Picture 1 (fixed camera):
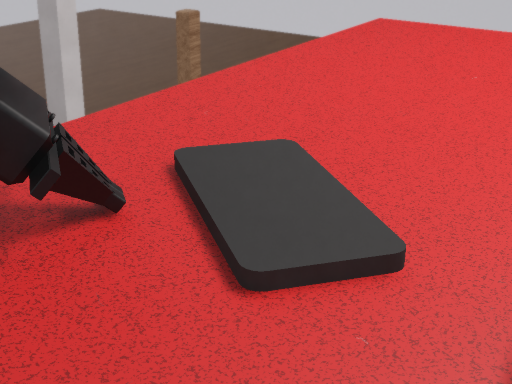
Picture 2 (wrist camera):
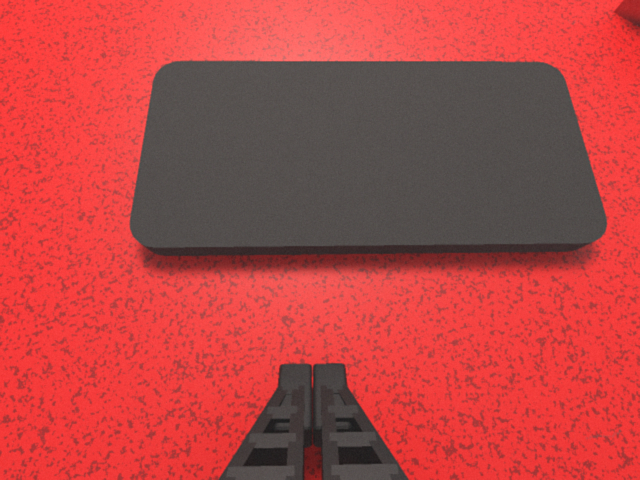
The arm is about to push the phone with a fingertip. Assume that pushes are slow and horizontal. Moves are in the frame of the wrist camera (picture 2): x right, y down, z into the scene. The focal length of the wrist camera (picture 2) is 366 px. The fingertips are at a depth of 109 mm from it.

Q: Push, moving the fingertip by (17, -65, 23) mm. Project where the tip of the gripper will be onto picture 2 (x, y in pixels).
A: (360, 167)

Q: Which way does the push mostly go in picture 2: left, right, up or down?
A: up

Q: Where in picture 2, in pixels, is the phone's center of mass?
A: (364, 151)

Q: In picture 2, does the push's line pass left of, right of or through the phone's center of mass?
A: Through it

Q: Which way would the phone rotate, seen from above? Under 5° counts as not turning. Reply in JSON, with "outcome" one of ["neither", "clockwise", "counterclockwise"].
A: {"outcome": "neither"}

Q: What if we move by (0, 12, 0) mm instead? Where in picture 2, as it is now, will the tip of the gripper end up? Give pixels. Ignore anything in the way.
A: (312, 412)

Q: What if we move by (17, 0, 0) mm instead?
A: (369, 372)

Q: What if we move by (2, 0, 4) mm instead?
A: (319, 367)
